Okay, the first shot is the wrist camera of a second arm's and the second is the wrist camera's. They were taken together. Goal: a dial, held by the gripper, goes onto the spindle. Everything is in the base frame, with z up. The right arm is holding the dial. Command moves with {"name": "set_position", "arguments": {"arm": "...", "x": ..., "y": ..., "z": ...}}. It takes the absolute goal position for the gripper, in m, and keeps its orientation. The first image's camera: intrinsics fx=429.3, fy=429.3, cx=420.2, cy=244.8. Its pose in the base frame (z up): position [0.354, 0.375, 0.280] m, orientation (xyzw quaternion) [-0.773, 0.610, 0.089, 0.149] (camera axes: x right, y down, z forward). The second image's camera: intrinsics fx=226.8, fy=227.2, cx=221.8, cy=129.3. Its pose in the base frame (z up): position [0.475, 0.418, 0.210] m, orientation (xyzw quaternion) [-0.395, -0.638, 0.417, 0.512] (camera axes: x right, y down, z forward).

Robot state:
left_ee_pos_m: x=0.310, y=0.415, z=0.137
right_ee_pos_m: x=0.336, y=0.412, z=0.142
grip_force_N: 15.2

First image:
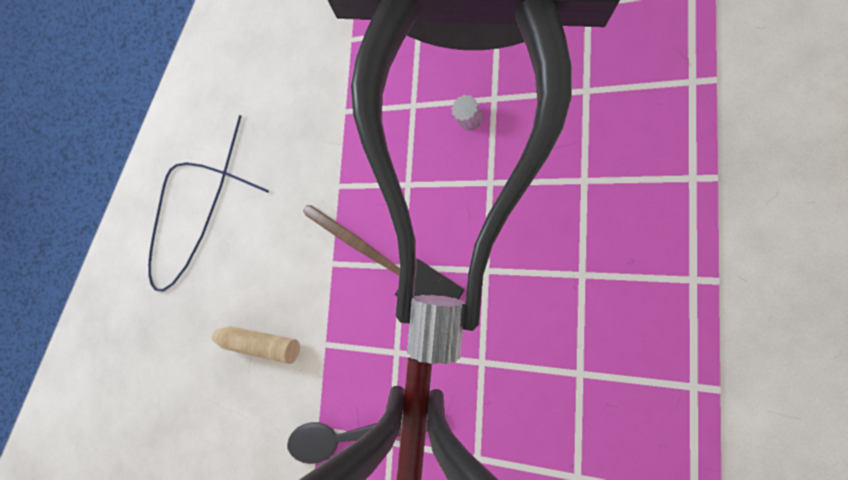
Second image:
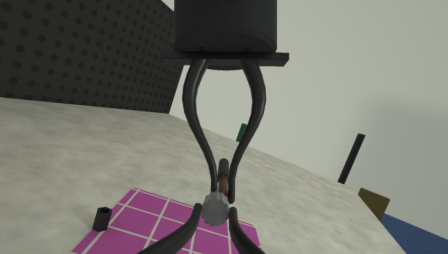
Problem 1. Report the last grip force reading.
15.2 N
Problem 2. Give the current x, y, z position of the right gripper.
x=0.336, y=0.412, z=0.142
